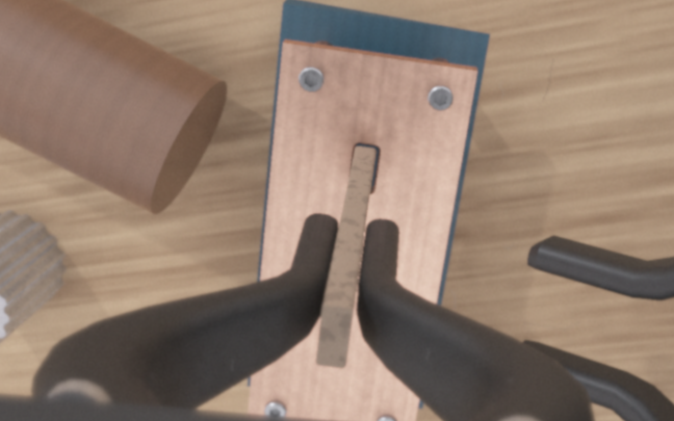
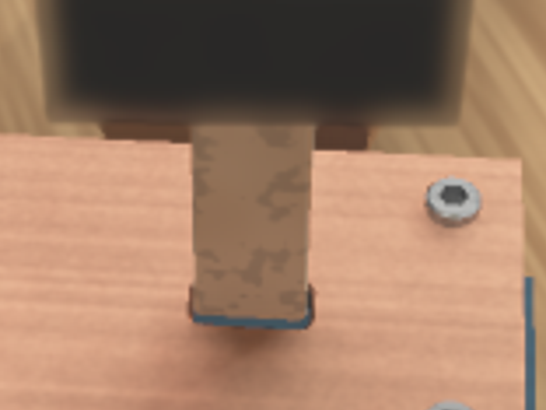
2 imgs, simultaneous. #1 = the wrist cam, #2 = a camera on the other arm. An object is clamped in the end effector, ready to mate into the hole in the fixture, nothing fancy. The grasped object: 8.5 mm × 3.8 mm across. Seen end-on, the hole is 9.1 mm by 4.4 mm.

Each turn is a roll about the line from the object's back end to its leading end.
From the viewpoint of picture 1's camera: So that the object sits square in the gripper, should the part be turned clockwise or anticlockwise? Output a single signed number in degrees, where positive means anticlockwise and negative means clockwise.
3
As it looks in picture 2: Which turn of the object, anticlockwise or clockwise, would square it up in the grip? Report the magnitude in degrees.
3° anticlockwise
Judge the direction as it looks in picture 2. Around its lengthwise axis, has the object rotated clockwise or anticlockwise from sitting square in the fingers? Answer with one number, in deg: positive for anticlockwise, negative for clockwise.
-3
